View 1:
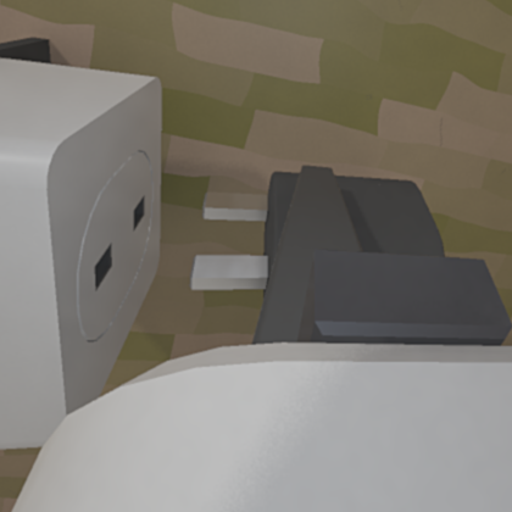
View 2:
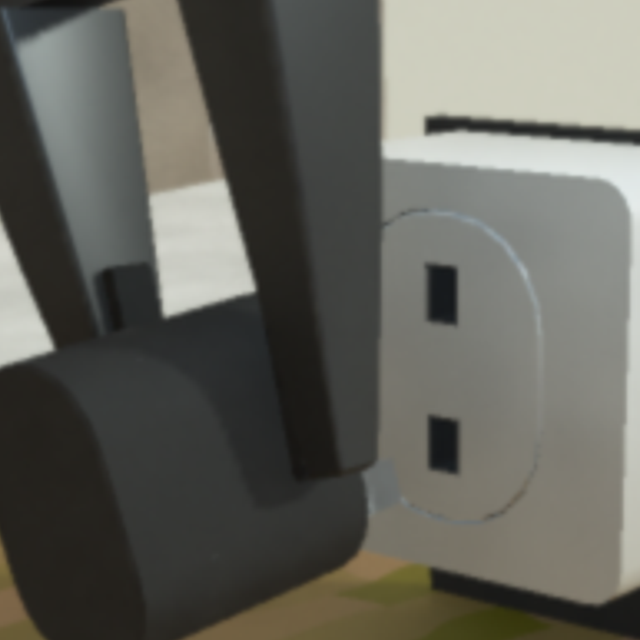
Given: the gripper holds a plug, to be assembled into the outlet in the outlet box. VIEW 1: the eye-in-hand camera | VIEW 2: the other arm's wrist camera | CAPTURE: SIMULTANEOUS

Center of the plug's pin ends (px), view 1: (198, 235)
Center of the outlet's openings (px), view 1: (123, 236)
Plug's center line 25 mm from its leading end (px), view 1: (299, 237)
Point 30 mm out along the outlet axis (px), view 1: (255, 242)
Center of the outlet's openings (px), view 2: (442, 371)
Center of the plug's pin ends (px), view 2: (371, 404)
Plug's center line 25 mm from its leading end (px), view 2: (247, 450)
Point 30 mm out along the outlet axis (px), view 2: (305, 407)
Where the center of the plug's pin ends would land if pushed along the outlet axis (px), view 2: (442, 384)
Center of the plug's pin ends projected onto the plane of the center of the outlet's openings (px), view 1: (126, 232)
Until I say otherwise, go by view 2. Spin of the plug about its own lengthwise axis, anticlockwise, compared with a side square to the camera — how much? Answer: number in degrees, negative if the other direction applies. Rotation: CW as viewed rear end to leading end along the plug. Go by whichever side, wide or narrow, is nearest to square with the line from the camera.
-9
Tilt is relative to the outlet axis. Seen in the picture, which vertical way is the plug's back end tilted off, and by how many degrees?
Down, 3°
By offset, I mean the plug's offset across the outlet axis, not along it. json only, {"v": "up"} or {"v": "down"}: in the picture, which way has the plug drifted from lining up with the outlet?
{"v": "down"}
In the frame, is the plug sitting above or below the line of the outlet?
Below
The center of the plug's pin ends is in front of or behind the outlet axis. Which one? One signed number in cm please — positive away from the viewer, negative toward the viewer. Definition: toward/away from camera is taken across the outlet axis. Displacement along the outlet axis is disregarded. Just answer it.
0.07
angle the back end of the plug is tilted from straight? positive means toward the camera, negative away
-2°
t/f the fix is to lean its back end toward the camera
true
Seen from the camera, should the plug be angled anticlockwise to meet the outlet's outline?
No
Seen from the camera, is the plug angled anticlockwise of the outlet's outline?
Yes
